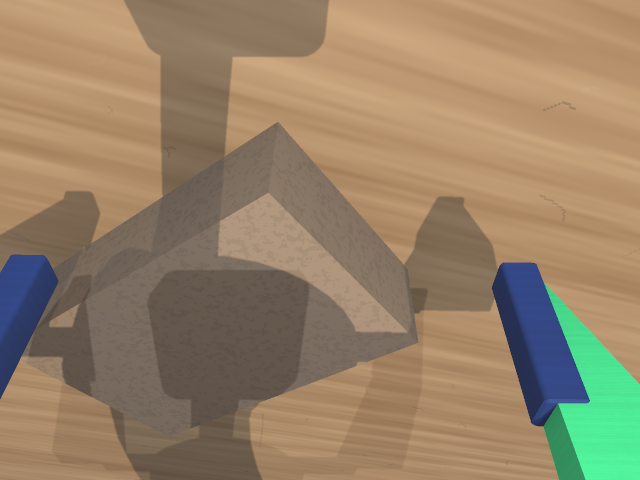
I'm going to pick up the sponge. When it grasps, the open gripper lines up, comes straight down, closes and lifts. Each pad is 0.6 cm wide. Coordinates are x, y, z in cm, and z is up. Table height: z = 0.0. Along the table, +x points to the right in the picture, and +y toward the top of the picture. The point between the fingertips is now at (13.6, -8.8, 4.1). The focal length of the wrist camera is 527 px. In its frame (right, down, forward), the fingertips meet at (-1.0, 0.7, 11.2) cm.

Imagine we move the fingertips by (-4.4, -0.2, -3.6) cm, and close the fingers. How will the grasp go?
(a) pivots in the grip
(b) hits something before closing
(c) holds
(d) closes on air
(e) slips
b

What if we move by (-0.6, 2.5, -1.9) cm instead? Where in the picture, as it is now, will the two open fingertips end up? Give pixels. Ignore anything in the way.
(15, 118) and (470, 125)

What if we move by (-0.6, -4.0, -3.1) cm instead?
(115, 284) and (421, 289)

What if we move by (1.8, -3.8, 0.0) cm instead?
(171, 367) and (530, 372)

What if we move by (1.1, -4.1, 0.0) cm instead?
(150, 374) and (501, 380)
